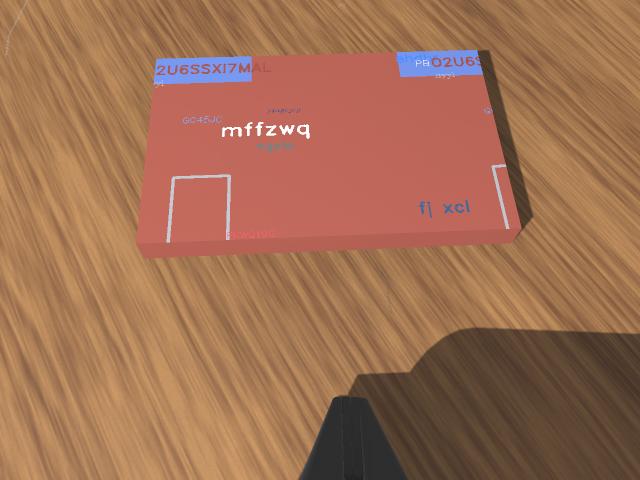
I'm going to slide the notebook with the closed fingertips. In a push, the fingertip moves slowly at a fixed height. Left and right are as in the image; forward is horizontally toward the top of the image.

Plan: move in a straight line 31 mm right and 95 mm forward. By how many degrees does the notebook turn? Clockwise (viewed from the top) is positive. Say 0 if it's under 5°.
-27
